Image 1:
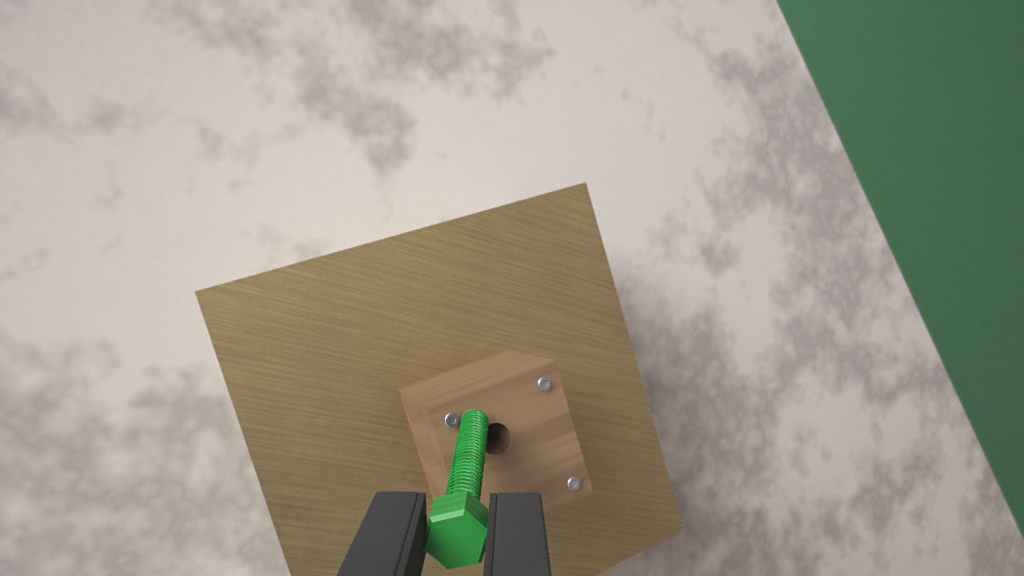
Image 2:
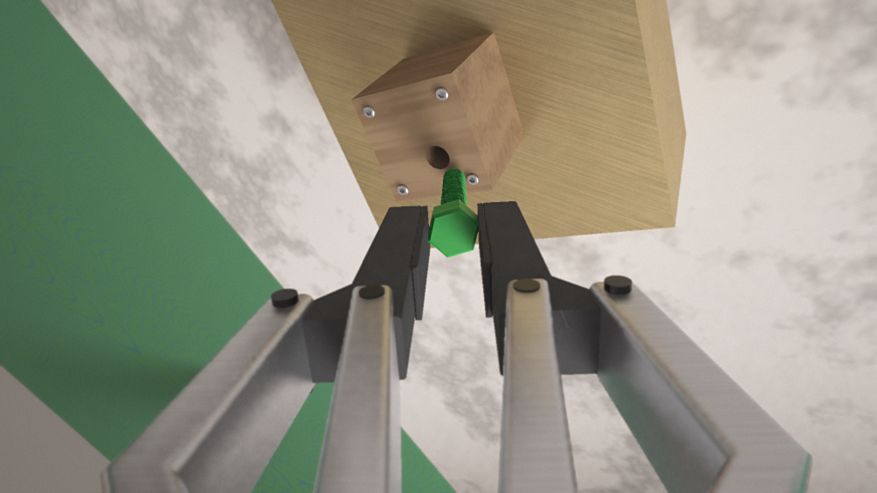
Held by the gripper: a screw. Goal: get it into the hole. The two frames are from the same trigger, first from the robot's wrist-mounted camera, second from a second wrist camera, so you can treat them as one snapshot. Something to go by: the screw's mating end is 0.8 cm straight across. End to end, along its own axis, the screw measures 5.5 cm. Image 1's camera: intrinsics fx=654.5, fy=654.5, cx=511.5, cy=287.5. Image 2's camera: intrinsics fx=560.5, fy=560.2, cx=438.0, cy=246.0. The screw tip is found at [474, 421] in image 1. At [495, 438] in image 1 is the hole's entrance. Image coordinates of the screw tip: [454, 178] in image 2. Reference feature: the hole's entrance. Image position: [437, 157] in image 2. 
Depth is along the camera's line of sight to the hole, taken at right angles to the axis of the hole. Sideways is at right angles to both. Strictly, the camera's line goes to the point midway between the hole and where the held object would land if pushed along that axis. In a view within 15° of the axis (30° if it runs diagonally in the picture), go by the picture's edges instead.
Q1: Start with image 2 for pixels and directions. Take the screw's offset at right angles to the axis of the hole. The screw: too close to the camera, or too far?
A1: Too far

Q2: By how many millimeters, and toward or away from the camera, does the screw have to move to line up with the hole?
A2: 0.7 mm toward the camera.

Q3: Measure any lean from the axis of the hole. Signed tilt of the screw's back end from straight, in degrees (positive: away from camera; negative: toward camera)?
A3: -25°

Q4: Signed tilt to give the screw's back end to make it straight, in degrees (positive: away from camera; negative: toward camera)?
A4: +25°

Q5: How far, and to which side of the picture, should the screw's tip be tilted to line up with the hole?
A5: 8° to the right
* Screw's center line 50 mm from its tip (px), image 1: [457, 527]
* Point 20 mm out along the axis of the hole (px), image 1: [520, 453]
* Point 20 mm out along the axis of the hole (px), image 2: [414, 185]
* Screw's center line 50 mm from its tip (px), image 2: [453, 227]
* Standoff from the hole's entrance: 2.9 mm
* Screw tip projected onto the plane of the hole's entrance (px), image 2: [457, 175]
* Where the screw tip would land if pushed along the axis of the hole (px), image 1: [471, 419]

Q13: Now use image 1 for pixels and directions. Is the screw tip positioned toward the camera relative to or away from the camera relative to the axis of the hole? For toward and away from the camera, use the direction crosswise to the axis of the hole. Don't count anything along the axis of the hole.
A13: Toward

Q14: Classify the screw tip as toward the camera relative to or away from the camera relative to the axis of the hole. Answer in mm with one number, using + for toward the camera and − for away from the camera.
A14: 9.0
